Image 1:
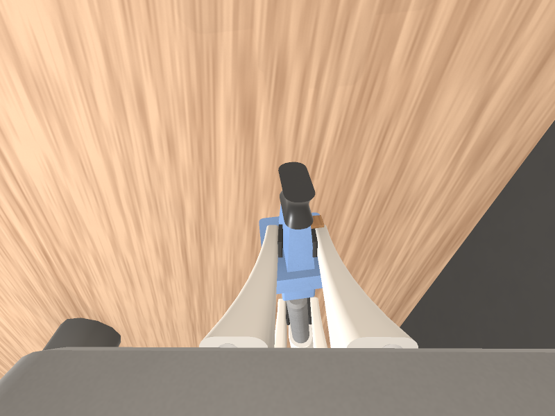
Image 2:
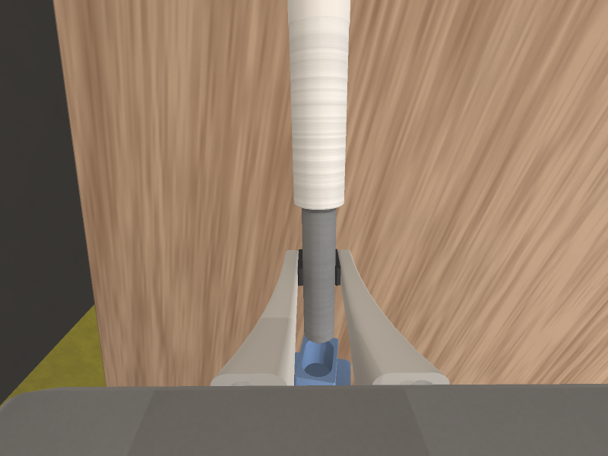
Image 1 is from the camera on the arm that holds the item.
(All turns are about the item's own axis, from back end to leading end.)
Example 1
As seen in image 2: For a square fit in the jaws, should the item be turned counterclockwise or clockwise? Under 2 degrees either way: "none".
counterclockwise

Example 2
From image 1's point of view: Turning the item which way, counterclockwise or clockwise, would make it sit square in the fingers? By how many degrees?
8 degrees clockwise
